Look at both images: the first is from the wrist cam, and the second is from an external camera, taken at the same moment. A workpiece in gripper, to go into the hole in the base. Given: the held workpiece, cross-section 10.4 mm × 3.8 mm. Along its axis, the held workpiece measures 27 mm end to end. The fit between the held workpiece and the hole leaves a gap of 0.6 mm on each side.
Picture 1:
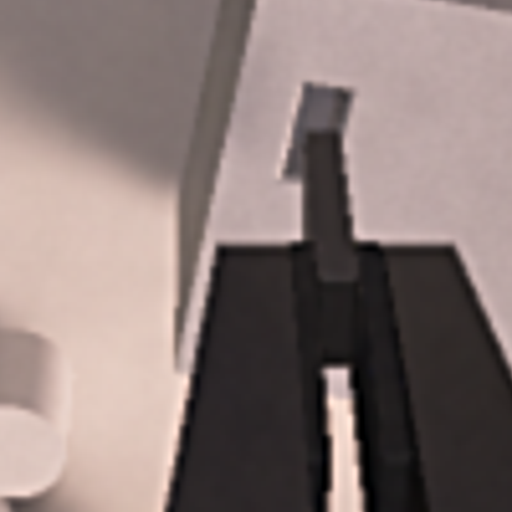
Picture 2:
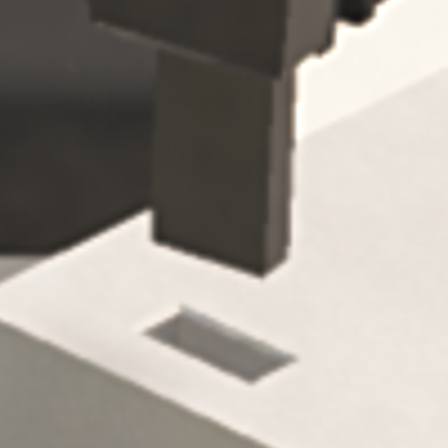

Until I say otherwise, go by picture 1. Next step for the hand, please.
Twist the workpiece 11° clockwise, as seen from its tail end. Then slide it straight in.
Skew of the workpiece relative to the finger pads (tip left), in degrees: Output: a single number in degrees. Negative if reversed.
0
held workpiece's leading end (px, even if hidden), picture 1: (320, 171)
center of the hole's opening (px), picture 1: (315, 135)
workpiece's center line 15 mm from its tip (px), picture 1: (328, 251)
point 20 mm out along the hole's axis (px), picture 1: (325, 236)
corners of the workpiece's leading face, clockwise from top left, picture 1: (308, 132), (335, 132), (332, 210), (306, 210)
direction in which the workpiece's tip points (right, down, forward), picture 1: [0.00, -0.55, 0.84]
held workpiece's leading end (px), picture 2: (218, 255)
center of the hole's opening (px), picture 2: (214, 343)
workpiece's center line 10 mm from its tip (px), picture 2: (223, 141)
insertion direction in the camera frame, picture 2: [0.00, 0.94, 0.34]
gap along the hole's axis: 7.6 mm
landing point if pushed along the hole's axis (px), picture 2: (215, 342)
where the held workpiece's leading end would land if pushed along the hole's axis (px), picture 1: (316, 135)
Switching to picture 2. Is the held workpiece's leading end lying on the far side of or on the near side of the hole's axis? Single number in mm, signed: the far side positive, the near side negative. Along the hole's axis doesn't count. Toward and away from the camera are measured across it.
0.1
